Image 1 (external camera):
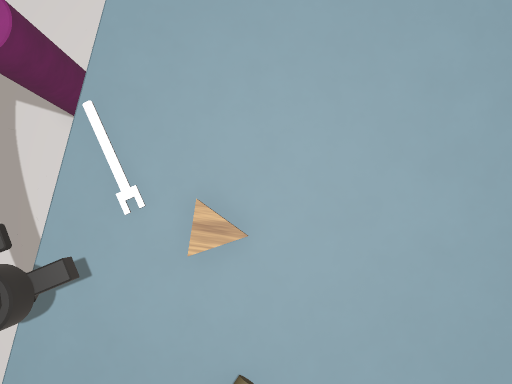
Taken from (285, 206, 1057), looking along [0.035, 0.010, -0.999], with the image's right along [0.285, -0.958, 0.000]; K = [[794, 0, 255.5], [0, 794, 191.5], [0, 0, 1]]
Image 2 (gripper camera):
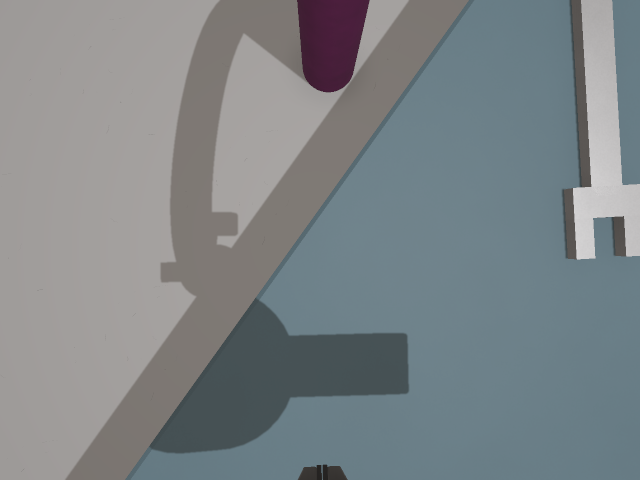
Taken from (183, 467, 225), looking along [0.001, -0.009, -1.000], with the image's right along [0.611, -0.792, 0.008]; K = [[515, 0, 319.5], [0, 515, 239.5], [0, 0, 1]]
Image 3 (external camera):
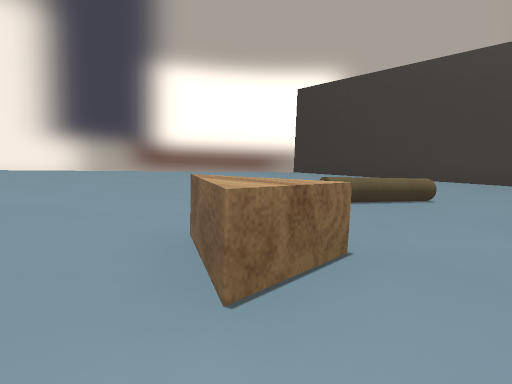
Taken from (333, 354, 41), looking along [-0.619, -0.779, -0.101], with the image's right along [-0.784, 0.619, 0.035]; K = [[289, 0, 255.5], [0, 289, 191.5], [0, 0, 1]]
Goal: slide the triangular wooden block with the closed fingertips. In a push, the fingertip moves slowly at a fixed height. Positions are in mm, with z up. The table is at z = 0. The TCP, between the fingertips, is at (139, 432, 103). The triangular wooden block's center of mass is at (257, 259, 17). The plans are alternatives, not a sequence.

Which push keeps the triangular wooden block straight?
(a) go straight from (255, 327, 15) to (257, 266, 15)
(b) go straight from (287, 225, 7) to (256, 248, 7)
(a)

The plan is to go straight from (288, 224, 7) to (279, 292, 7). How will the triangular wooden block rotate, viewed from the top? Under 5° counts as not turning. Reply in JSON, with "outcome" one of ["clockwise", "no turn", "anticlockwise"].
{"outcome": "anticlockwise"}

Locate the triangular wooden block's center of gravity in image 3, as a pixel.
(255, 219)

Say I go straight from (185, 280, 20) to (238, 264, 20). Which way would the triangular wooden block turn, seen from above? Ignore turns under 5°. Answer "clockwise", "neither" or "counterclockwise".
clockwise

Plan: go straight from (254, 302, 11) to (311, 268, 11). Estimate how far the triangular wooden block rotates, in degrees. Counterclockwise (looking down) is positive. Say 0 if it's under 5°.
-27

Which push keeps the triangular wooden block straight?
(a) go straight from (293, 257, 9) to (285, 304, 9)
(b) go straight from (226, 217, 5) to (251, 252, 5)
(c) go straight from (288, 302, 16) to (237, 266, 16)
(b)
